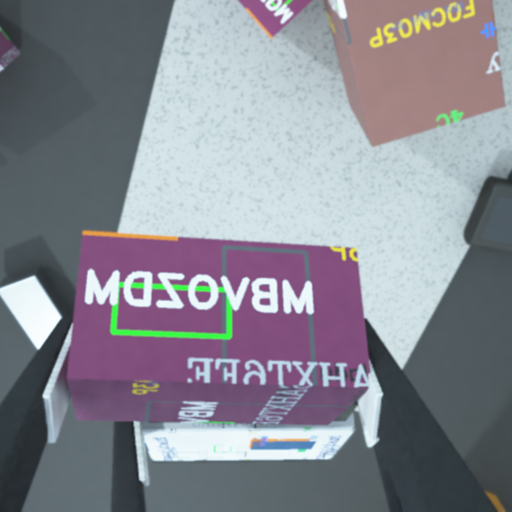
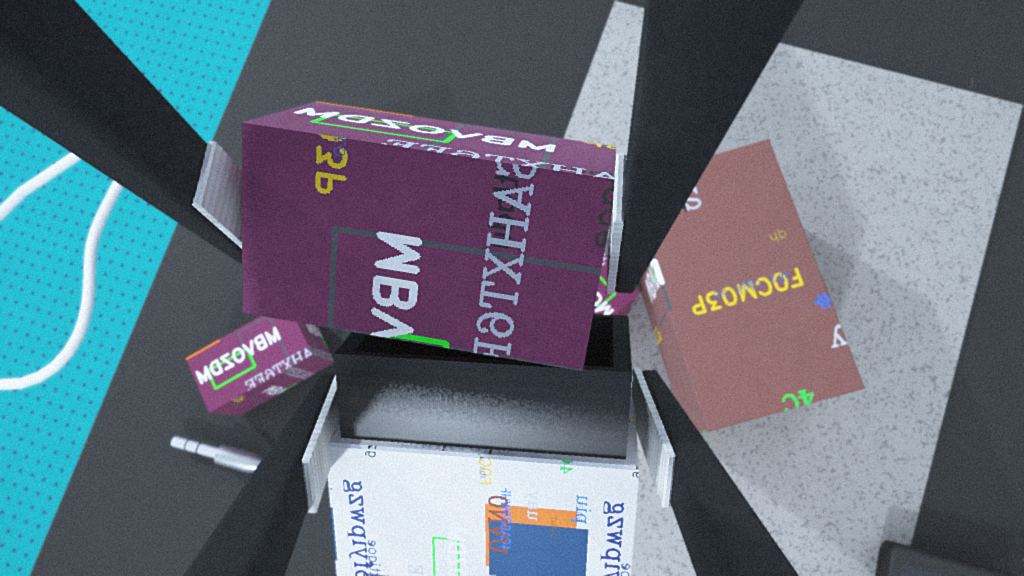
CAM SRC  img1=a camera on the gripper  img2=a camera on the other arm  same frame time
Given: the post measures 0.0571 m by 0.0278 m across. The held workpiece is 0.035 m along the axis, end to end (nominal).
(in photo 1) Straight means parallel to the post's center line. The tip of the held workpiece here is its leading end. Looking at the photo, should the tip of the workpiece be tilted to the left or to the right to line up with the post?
To the right.
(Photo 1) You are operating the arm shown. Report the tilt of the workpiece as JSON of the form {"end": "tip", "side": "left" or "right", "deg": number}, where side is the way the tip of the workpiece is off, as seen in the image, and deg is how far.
{"end": "tip", "side": "left", "deg": 7}
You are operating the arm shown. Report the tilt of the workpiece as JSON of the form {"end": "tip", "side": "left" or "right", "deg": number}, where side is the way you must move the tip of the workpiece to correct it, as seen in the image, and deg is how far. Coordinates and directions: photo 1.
{"end": "tip", "side": "right", "deg": 7}
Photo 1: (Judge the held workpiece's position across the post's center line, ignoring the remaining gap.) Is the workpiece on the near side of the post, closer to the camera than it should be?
Yes
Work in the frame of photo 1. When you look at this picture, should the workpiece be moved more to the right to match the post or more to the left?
right
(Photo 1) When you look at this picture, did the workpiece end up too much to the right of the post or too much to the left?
left
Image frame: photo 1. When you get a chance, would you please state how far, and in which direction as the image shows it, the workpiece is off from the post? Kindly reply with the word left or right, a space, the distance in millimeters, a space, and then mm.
left 11.5 mm
